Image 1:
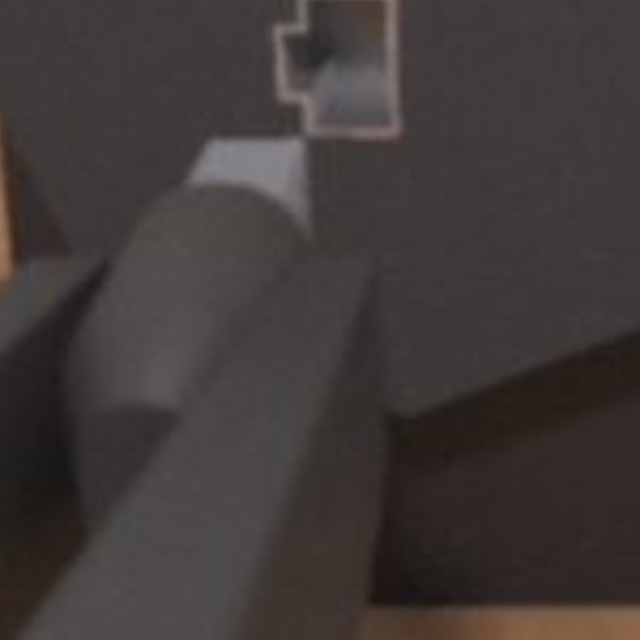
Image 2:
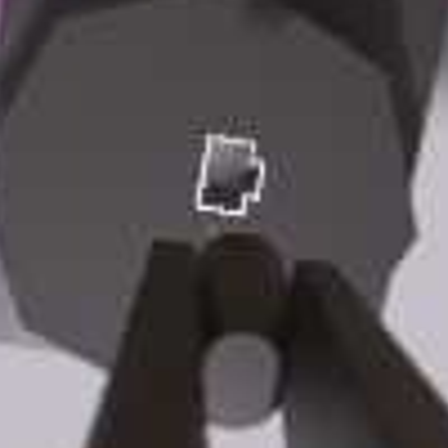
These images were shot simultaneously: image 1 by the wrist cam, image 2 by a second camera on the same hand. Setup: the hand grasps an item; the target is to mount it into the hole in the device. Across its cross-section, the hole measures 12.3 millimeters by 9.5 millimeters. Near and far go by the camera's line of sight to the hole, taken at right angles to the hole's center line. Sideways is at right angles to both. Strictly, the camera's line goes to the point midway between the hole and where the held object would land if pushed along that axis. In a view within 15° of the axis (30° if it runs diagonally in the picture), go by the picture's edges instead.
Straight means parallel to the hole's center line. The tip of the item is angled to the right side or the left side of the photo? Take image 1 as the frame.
It is angled to the left side.
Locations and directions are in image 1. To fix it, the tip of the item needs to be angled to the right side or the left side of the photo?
It needs to be angled to the right side.
